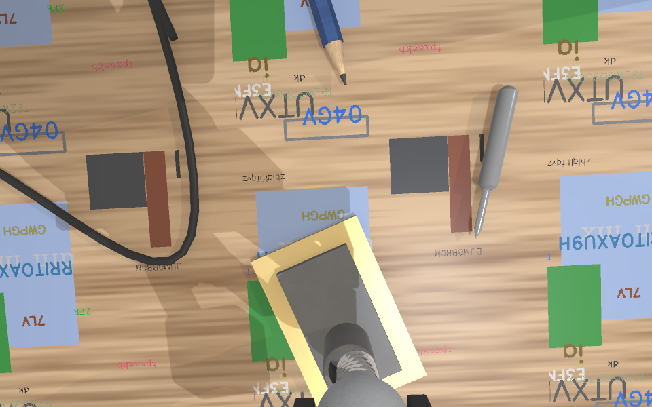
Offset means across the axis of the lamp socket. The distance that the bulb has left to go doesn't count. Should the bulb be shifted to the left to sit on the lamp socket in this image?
Yes
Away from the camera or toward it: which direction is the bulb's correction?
Away from the camera.
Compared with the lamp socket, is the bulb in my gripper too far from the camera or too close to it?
It's too close to the camera.
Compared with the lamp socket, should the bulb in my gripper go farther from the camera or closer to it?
It should go farther from the camera.
